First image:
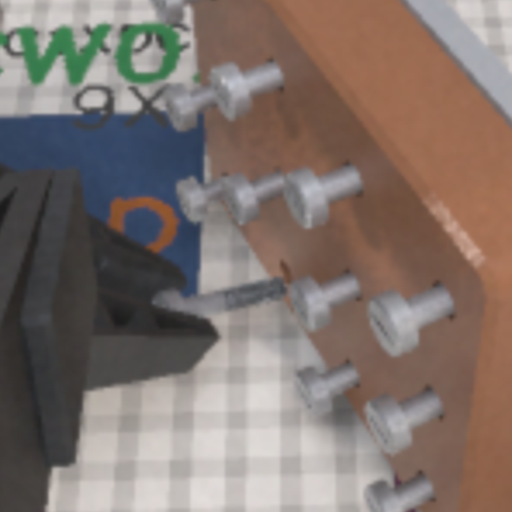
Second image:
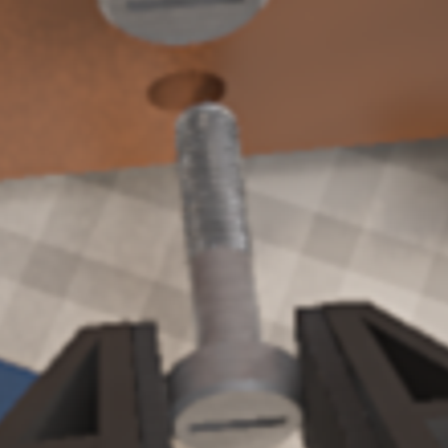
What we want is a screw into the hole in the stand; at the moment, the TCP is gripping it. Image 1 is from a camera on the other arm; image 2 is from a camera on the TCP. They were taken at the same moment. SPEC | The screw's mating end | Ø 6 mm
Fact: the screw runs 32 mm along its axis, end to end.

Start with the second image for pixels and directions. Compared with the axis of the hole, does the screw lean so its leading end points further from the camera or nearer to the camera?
further
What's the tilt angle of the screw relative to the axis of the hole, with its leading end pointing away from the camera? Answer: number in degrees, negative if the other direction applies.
14
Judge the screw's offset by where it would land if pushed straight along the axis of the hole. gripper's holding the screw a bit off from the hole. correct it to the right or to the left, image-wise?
to the left
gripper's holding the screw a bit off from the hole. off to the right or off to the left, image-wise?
to the right
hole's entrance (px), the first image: [286, 273]
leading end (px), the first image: [281, 287]
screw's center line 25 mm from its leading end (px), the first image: [189, 309]
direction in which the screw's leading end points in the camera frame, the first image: [0.86, -0.18, 0.47]
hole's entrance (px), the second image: [186, 92]
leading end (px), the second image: [205, 125]
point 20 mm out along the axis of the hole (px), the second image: [208, 294]
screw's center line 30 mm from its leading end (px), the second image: [235, 399]
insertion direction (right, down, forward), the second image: [-0.11, -0.95, 0.30]
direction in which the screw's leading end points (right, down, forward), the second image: [-0.09, -0.84, 0.53]
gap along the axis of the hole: 2.3 mm
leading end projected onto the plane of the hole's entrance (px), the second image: [202, 103]
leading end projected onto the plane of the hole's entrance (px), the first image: [289, 283]
